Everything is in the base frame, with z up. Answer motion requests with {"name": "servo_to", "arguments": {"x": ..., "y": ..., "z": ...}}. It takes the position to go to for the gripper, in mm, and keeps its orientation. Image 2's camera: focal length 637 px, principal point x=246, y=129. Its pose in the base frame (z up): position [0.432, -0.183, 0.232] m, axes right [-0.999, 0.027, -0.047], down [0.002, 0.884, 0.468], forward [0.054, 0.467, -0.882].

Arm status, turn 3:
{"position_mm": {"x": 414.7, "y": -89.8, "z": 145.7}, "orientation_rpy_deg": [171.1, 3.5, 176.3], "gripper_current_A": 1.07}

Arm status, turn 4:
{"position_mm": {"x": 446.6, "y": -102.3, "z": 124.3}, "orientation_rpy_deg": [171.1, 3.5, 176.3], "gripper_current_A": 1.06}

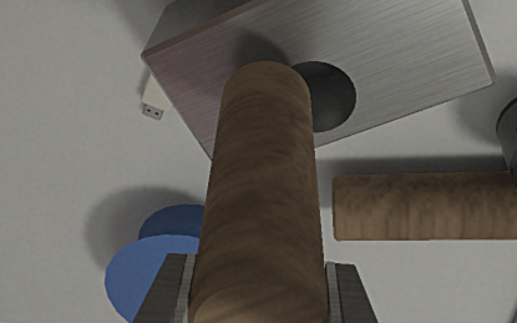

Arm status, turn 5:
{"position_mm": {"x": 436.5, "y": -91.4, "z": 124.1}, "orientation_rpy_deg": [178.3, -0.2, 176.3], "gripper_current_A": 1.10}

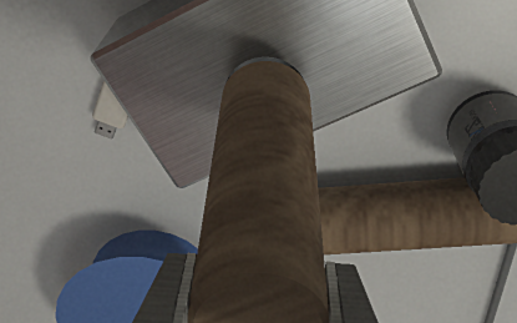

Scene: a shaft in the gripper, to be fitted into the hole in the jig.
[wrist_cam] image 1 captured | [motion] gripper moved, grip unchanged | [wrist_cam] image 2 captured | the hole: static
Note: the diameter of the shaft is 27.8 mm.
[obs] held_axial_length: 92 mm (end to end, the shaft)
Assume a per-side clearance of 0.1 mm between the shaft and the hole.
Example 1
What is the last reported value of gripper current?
1.10 A
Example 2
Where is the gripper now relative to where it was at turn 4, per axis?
{"x": -10.1, "y": 10.9, "z": -0.2}
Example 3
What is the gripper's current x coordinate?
436.5 mm
